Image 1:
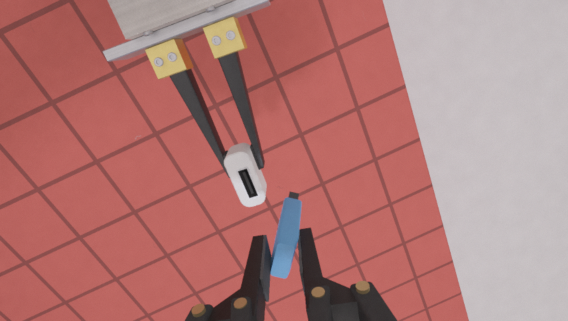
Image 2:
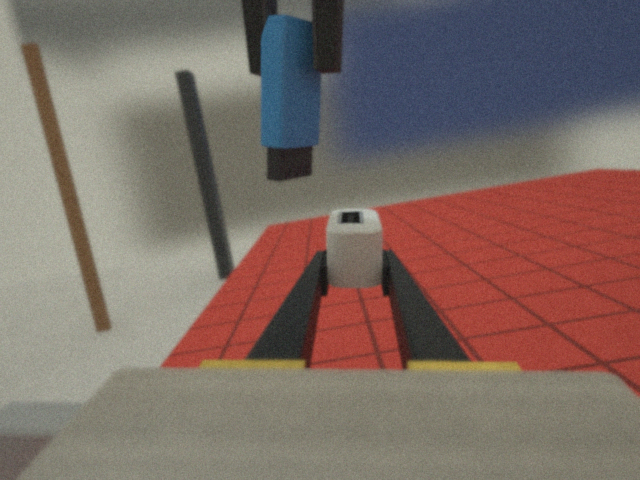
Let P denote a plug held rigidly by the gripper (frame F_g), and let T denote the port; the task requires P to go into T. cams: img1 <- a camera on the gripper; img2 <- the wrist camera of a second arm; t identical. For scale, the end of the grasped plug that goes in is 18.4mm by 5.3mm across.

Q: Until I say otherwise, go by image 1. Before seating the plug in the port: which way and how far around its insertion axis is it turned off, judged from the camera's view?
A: clockwise 31°
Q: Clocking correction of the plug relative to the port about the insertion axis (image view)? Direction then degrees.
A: CCW 31 deg
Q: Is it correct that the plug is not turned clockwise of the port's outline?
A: No
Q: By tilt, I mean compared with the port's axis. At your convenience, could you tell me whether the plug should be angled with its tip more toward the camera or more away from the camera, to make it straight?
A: Toward
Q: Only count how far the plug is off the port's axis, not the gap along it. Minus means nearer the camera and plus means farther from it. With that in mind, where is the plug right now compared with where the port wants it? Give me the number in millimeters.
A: +7 mm
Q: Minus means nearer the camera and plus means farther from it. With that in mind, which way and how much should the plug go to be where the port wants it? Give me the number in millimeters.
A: -7 mm
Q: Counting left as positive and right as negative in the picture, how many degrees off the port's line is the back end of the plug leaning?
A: 5°
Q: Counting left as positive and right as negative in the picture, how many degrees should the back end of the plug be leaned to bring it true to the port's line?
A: -5°
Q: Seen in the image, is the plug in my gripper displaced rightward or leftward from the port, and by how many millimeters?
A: Rightward, 26 mm
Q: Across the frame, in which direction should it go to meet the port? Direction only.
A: left
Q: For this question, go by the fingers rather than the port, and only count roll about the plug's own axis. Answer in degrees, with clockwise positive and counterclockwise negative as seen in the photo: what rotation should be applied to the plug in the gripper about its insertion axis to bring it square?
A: -22°
